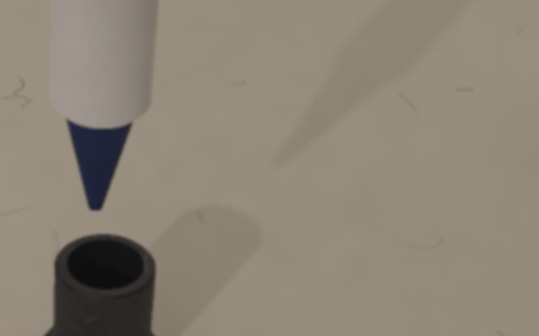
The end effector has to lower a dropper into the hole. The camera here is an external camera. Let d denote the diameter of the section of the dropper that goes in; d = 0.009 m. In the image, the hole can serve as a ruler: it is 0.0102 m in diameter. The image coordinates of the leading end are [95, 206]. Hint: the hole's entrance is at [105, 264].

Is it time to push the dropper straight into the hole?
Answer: No. Move the dropper 1.6 mm to the right and 2.2 mm away from the viewer. Then slide it straight in.
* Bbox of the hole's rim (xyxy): [66, 239, 143, 289]
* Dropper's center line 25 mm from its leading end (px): [103, 32]
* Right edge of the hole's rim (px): [144, 266]
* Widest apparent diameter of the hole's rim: 77 px
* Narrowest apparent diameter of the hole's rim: 50 px
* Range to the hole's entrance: 20.2 cm
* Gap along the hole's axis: 11.1 mm
